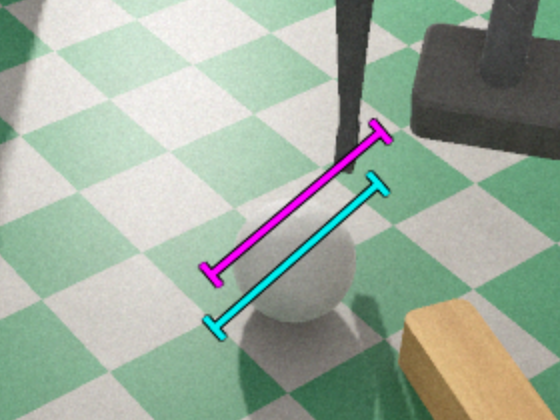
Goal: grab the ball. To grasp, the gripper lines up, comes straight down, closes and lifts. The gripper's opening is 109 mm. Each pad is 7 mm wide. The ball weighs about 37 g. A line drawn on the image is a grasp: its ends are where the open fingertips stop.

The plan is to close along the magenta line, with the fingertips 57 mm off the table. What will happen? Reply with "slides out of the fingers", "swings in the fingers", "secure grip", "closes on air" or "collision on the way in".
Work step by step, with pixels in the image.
Open fingertips: (211, 274) and (380, 131)
Way in: clear.
Between the pads: nothing. They close 8 mm short of it.
Answer: closes on air
